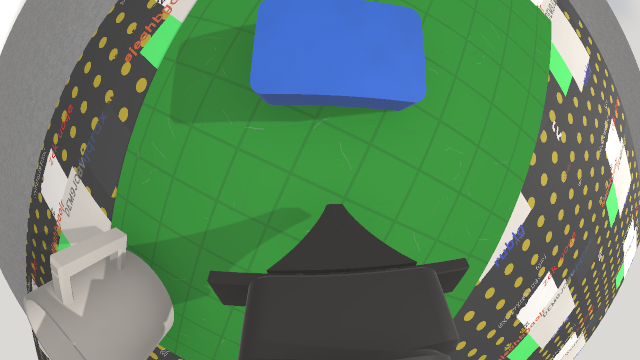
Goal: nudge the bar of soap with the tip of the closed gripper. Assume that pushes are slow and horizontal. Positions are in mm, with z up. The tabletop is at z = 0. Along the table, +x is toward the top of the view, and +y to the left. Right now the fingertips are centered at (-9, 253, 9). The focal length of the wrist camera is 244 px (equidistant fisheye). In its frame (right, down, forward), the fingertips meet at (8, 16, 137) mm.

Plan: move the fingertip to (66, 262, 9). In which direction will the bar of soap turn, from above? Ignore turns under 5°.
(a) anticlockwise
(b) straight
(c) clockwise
c

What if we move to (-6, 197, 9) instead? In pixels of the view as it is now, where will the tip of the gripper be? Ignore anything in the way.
(425, 201)

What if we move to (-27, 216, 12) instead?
(396, 238)

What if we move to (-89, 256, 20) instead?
(328, 333)

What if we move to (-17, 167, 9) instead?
(463, 217)

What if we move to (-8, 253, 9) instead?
(334, 206)
